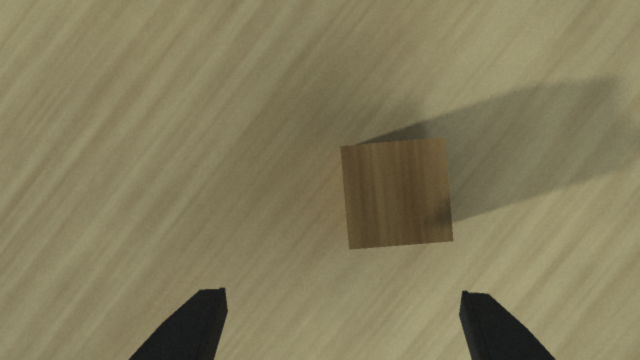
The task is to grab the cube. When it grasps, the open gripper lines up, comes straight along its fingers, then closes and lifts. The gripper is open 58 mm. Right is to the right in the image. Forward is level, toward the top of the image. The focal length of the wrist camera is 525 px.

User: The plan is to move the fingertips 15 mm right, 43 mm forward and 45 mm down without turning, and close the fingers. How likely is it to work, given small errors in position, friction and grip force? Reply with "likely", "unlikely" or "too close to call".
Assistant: likely

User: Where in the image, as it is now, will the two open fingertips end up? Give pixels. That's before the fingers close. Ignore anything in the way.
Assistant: (301, 136) and (477, 136)

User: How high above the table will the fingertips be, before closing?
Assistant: 15 mm

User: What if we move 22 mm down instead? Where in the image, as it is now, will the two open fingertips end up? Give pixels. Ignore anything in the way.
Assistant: (243, 279) and (442, 282)
